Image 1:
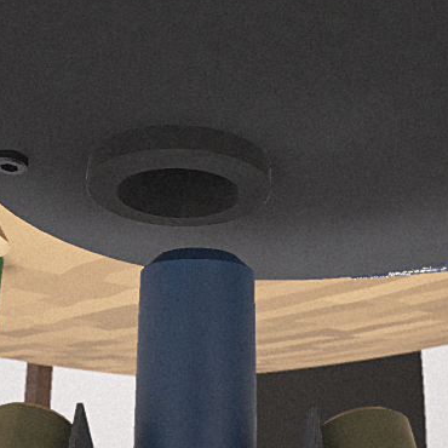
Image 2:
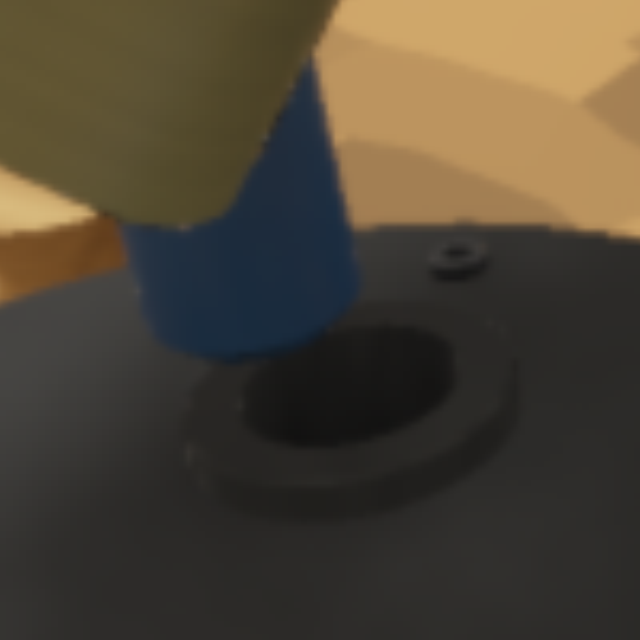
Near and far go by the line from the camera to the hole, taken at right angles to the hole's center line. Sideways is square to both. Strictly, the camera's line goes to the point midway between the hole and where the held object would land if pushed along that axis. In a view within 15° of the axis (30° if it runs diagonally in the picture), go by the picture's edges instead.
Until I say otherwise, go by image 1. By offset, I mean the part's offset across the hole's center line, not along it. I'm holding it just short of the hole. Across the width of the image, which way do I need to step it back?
To the left.
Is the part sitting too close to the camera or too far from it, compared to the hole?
Too far
